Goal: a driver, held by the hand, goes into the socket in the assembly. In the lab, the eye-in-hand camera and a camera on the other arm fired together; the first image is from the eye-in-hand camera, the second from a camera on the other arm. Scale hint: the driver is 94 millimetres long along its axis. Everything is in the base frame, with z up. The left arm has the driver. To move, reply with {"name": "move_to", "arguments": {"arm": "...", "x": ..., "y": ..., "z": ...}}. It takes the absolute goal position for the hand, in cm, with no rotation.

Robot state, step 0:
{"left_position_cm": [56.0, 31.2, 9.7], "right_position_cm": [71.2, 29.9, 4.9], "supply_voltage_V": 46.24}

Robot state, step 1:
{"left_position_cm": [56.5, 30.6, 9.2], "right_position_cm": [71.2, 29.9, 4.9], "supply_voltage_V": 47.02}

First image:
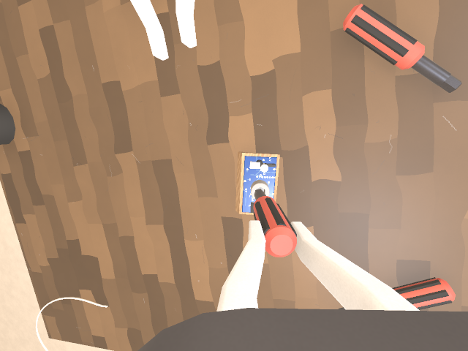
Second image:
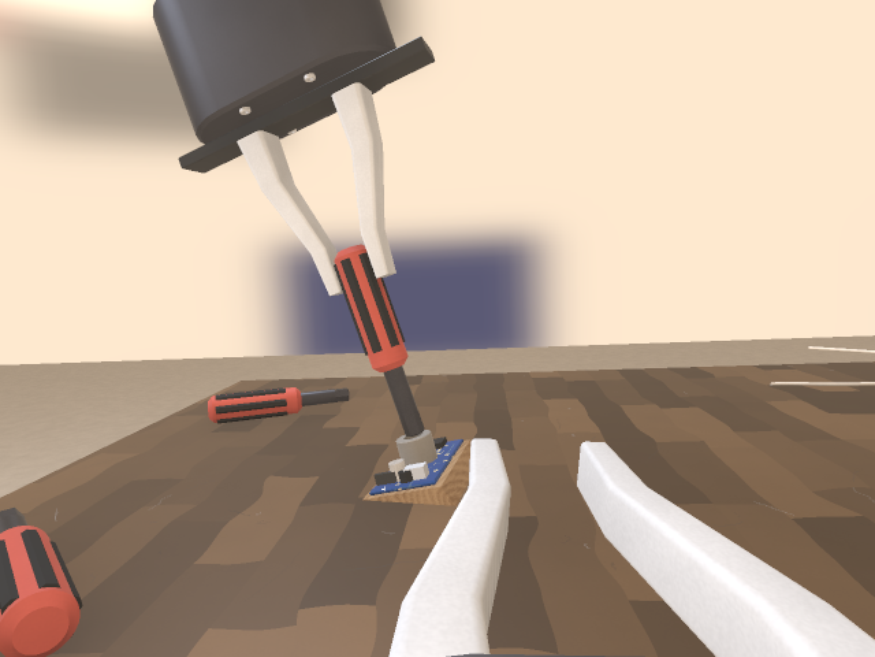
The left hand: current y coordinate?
30.6
